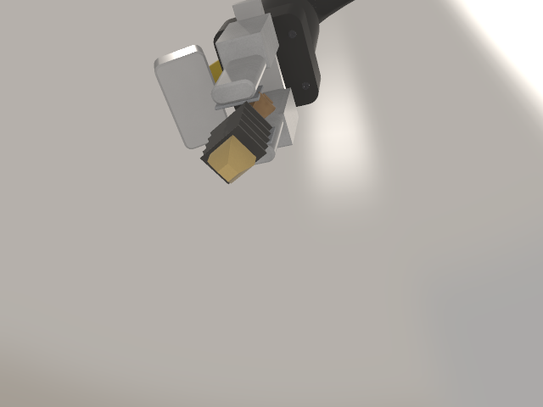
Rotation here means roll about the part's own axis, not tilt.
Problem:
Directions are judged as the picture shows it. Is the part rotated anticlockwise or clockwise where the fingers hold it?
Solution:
anticlockwise

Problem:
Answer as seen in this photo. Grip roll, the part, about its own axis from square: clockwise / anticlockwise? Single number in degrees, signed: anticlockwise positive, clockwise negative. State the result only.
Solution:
28

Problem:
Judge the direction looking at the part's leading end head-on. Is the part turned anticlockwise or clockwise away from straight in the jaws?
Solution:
anticlockwise

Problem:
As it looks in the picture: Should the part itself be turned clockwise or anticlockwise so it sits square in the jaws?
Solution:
clockwise
